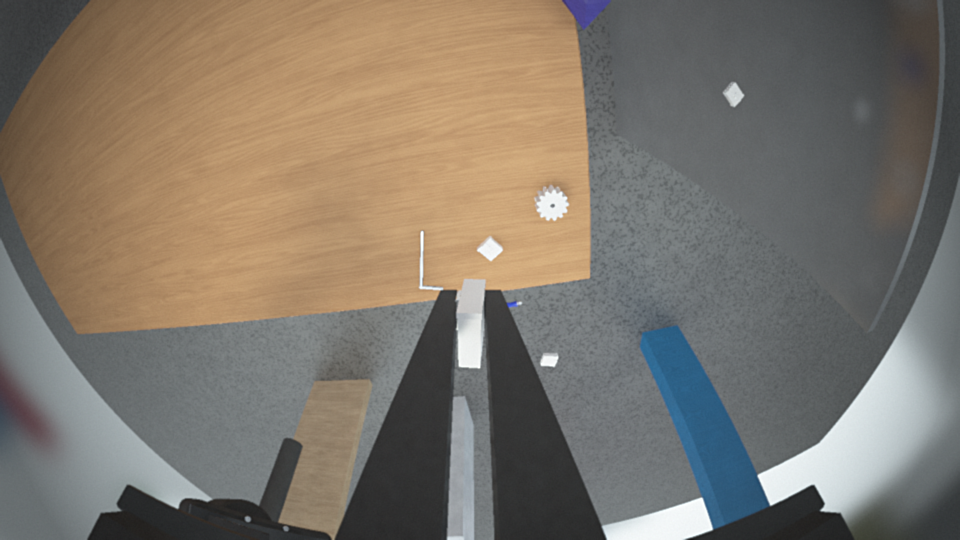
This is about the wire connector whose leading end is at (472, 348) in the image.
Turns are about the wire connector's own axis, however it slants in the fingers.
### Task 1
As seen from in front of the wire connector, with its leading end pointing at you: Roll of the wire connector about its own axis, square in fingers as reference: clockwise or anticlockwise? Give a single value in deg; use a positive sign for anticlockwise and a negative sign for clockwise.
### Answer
5
